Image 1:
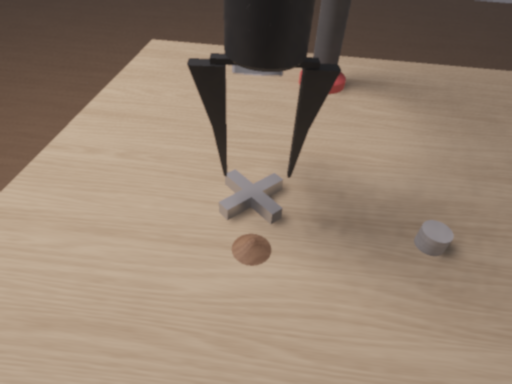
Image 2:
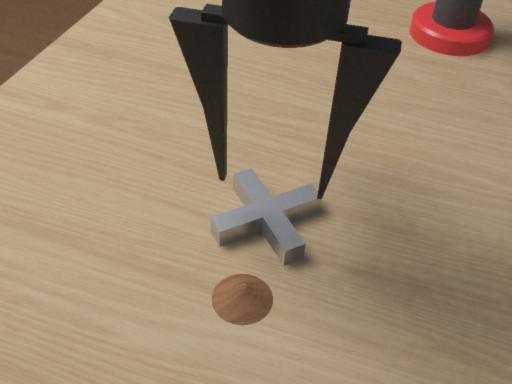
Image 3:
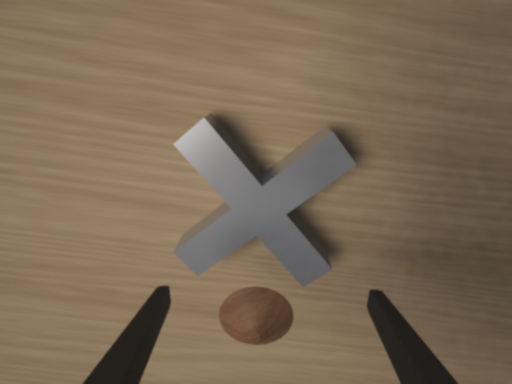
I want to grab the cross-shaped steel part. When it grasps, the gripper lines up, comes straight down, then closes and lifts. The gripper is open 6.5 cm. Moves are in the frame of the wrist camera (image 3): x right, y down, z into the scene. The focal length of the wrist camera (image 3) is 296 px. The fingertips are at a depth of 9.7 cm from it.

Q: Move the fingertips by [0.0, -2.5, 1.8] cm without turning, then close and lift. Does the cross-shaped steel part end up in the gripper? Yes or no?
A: No

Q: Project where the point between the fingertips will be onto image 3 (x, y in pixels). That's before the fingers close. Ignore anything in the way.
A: [265, 215]

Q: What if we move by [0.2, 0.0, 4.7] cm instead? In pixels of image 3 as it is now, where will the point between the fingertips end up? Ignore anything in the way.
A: [268, 262]

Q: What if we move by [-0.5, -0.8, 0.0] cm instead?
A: [254, 270]

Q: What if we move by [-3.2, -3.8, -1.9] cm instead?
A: [150, 177]

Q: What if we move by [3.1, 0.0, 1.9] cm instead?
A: [343, 279]

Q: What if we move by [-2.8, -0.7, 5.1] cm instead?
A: [207, 246]

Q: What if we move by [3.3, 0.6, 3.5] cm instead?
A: [339, 282]

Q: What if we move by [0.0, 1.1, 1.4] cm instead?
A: [266, 311]
